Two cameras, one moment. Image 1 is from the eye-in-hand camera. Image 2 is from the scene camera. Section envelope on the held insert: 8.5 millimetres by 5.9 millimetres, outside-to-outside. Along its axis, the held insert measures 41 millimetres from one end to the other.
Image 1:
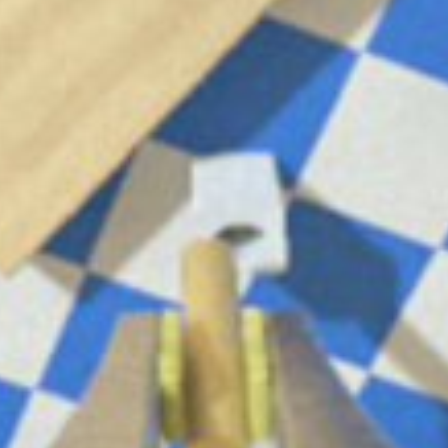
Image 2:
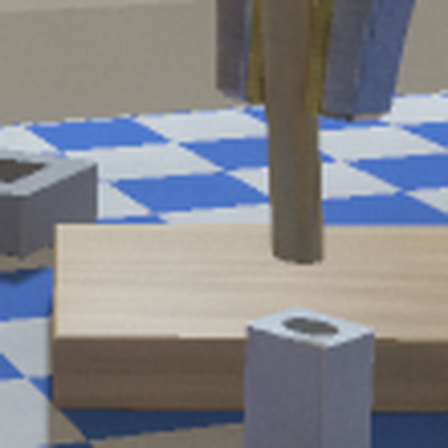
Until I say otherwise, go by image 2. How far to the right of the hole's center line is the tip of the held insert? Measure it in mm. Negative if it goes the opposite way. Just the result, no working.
-2.2
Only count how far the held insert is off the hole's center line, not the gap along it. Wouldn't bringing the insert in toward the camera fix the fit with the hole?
Yes
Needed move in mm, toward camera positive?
5.5 mm
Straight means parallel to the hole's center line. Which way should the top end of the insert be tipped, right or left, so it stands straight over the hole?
It should be tipped right.
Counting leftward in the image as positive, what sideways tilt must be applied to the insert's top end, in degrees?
-4°
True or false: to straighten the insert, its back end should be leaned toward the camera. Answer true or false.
false
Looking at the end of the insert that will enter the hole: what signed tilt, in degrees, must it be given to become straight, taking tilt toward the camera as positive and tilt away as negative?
6°
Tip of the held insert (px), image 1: (208, 253)
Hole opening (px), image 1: (239, 241)
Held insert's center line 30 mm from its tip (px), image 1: (215, 389)
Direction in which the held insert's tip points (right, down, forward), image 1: [0.03, -0.46, 0.89]
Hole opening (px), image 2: (310, 327)
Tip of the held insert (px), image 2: (298, 255)
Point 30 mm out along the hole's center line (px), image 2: (318, 124)
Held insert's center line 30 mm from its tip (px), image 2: (289, 58)
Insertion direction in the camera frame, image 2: [0.01, 0.97, 0.26]
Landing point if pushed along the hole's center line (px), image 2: (295, 314)
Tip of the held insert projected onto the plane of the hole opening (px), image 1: (207, 226)
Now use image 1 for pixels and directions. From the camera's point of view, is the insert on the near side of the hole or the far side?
The near side.
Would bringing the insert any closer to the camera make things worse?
Yes
